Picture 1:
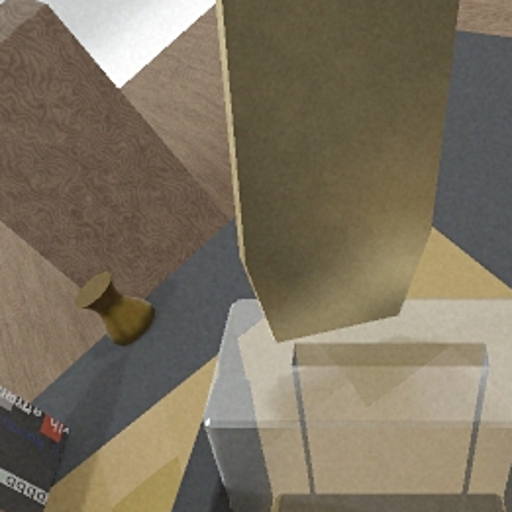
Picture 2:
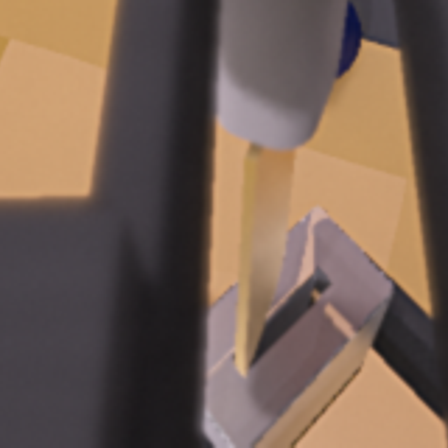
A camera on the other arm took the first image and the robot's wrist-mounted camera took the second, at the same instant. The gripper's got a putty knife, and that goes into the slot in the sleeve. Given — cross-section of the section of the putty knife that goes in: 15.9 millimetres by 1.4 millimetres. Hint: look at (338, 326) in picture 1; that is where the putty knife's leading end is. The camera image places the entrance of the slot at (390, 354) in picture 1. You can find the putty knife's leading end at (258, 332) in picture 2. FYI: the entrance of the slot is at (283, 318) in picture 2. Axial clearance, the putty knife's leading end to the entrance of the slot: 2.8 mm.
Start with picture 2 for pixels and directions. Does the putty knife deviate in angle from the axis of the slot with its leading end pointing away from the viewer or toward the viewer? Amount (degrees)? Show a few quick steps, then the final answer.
Leading end at (258, 332)
50 mm back along its center line: (275, 118)
If it were straight, that would be at (286, 171)
The difference has a component of 50.8 px away from the viewer
At about 8.98 px/mm, that's 50.8 / 8.98 = 5.7 mm
Its back end leans asin(5.7 / 50) = 7° that way, so its leading end points toward the viewer
=> toward, 7°
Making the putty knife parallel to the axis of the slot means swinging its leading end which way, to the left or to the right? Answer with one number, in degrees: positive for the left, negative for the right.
3
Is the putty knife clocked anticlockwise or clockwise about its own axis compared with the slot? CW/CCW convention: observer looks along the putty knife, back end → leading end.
anticlockwise
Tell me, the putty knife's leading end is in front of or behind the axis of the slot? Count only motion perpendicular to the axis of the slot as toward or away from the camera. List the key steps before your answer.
Picture 2: leading end at (258, 332), slot at (283, 318)
Picture 1: leading end at (338, 326), slot at (390, 354)
Let g be the gap along the axis, d the offset away from picture 2's camera, and s the offset to the right in picture 2
s ≈ -3.1 mm
In picture 2 it looks -2.5 mm out along the axis: 0.31 g + 0.95 d + 0.03 s = -2.5
In picture 1 it looks 2.4 mm out along the axis: 0.73 g + 0.4 d - 0.55 s = 2.4
Solving: g = 2.8 mm, d = -3.5 mm
=> in front
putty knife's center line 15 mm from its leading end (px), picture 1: (342, 155)
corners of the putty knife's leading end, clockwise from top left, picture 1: (273, 339), (395, 311), (398, 315), (276, 343)
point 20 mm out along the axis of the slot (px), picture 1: (392, 137)
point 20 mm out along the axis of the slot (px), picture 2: (295, 265)
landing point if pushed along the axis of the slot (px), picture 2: (257, 339)
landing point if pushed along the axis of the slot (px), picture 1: (339, 350)
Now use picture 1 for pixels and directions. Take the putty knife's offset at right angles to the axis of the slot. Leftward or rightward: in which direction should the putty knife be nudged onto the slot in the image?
Rightward
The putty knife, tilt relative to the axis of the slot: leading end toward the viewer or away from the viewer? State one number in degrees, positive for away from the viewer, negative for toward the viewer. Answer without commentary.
-6
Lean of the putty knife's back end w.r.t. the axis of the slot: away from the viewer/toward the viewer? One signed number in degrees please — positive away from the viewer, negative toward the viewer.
6
